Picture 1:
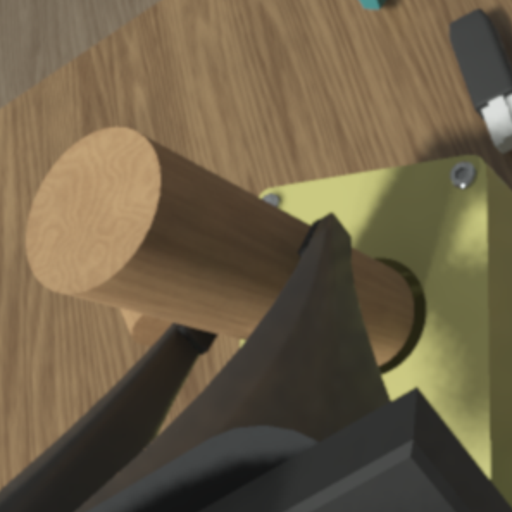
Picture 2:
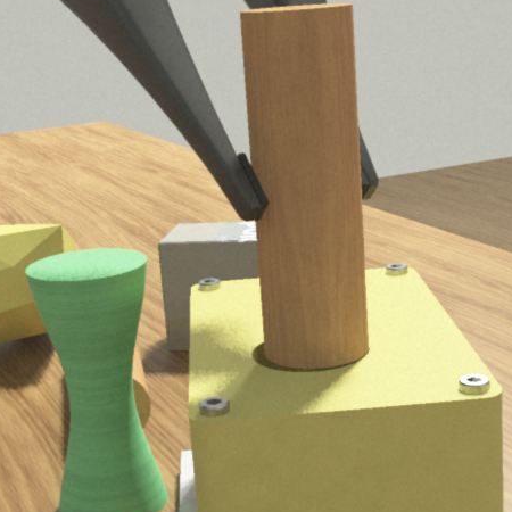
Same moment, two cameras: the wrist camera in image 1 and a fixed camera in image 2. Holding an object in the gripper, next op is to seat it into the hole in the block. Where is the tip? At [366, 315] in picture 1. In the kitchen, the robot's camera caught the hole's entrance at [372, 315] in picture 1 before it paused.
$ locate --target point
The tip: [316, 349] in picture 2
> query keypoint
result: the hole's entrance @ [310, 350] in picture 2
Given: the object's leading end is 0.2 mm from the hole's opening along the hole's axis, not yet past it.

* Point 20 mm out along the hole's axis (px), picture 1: [326, 297]
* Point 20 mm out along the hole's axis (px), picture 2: [305, 269]
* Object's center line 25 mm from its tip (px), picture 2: [310, 247]
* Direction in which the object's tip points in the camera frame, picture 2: [0.07, 0.97, 0.25]
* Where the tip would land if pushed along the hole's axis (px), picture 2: [316, 350]
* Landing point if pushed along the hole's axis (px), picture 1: [366, 315]
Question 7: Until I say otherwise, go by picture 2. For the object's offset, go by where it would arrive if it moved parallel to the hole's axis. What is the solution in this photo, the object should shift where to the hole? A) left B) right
A
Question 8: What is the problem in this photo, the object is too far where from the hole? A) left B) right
B
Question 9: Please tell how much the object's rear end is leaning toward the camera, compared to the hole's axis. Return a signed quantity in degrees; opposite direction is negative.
-0.1
